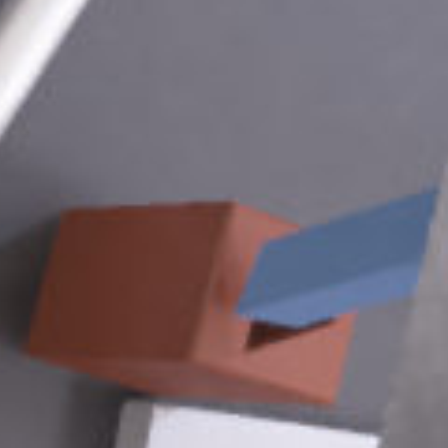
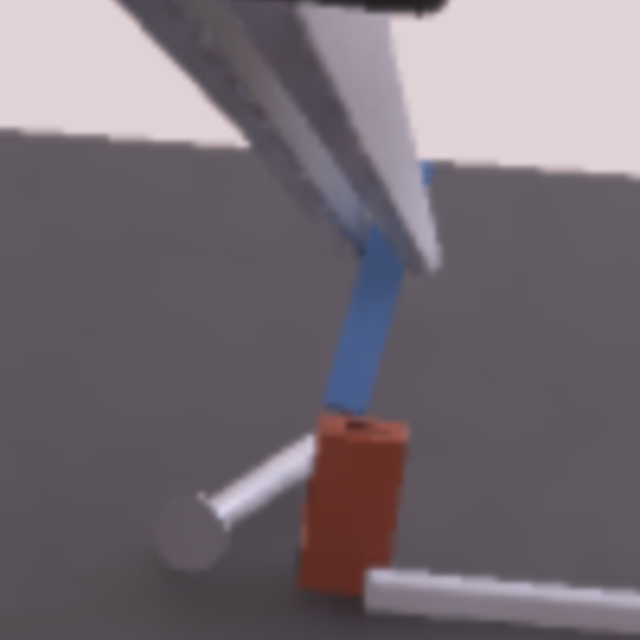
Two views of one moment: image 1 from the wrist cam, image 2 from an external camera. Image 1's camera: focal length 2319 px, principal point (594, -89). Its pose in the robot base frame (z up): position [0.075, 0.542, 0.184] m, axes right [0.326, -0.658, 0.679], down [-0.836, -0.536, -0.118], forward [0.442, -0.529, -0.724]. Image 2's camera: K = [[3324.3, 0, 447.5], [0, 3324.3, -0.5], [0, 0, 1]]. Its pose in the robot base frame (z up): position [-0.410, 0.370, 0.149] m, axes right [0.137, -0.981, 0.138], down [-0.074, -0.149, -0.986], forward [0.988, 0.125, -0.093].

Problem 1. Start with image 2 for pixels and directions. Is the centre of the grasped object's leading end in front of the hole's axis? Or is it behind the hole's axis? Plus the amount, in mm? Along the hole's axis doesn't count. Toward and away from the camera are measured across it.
In front, 1 mm
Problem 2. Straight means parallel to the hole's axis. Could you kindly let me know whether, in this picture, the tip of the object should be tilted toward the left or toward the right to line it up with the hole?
The tip should be tilted toward the right.
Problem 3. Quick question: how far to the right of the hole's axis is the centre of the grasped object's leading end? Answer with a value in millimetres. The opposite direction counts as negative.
-4
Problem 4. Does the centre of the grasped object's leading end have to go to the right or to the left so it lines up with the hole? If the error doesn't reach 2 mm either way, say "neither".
Right
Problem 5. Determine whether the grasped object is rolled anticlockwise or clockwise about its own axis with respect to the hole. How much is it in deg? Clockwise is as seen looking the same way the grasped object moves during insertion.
Clockwise, 21 deg
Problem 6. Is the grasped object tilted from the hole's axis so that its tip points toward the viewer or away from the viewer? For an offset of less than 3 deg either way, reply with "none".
Toward
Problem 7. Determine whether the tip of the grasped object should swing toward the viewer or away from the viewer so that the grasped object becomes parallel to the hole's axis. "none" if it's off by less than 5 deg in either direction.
Away
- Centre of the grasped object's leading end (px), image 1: (262, 295)
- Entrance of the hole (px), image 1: (285, 305)
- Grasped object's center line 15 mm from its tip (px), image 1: (406, 252)
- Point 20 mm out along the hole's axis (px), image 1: (440, 306)
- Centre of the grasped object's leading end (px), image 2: (340, 410)
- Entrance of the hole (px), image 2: (362, 427)
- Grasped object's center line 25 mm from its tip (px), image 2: (380, 264)
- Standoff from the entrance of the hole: 2 mm
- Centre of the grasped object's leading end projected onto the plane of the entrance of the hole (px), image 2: (338, 424)
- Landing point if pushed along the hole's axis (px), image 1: (244, 295)
